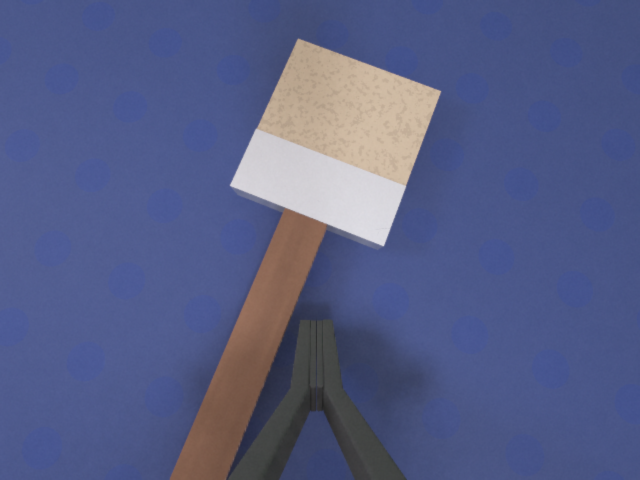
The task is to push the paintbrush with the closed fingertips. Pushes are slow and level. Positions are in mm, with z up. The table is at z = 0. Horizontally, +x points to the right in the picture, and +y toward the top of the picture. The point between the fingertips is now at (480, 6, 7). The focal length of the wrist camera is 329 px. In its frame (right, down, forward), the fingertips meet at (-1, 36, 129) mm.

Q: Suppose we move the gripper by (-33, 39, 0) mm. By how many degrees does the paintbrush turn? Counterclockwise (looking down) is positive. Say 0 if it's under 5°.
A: -29

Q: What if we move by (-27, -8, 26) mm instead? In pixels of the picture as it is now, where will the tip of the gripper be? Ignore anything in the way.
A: (229, 369)

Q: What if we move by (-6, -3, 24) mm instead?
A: (297, 352)
